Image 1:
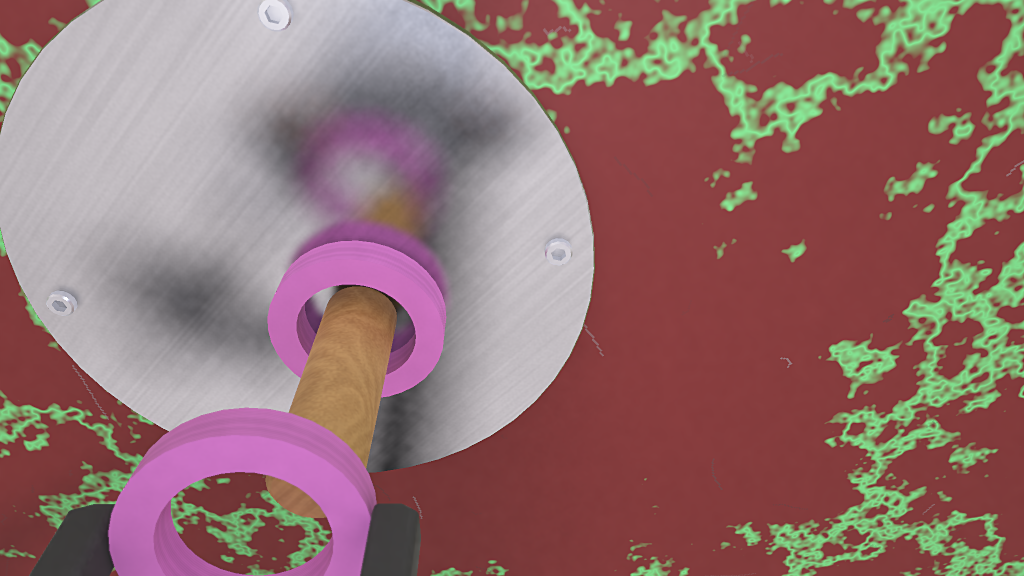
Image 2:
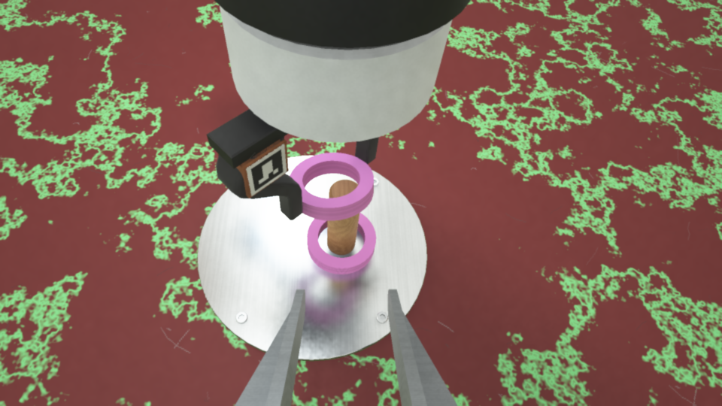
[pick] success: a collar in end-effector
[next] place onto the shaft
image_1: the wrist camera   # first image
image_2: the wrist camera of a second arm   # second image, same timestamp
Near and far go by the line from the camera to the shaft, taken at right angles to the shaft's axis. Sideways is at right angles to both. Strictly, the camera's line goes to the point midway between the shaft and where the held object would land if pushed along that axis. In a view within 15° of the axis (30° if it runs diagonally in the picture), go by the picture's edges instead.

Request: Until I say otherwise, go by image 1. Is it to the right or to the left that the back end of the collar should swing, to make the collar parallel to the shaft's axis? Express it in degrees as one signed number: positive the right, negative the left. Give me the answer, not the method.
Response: -1.3
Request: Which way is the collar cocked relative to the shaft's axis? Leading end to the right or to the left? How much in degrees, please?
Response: 1.3° left
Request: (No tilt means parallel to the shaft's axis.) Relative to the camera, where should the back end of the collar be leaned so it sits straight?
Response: Away from the camera
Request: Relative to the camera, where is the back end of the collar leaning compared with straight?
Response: Toward the camera
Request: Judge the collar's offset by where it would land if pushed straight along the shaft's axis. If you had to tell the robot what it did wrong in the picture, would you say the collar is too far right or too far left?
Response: I'd say it's too far left.
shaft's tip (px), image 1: (312, 492)
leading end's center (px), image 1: (256, 511)
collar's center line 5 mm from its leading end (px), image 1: (249, 532)
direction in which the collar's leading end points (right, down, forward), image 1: [-0.12, -0.35, 0.93]
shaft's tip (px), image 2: (345, 191)
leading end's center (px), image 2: (332, 191)
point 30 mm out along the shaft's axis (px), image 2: (349, 150)
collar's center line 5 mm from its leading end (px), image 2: (331, 183)
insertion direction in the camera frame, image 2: [-0.06, 0.55, 0.83]
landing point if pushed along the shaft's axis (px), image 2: (331, 198)
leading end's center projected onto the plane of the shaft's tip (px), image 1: (265, 485)
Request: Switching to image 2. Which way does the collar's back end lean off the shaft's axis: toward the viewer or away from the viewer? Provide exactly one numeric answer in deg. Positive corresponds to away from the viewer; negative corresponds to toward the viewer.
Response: 13.4
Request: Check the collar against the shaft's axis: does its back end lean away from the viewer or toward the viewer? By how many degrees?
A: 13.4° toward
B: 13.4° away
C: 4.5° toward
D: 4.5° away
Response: B
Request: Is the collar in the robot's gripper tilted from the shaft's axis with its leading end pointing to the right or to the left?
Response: right
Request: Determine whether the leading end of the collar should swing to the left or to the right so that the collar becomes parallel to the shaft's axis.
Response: left
